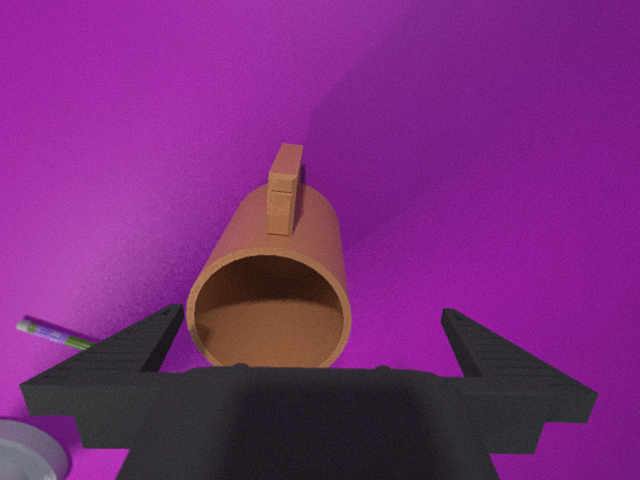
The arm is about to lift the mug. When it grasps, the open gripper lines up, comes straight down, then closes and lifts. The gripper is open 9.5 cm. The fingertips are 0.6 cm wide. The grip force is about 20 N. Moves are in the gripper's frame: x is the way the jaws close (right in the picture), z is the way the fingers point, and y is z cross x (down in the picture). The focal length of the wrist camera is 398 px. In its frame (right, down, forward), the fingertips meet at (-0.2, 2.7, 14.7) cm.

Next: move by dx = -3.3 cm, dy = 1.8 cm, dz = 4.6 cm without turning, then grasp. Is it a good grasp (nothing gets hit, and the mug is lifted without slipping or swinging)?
No

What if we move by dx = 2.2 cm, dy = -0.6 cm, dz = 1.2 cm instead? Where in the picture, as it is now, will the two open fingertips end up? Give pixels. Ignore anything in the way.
(248, 281) and (491, 285)

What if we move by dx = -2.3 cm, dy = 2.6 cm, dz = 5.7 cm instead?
(178, 291) and (359, 294)

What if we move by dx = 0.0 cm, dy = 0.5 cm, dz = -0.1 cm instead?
(184, 324) and (440, 328)

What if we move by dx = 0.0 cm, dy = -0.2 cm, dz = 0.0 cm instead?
(183, 305) and (442, 310)
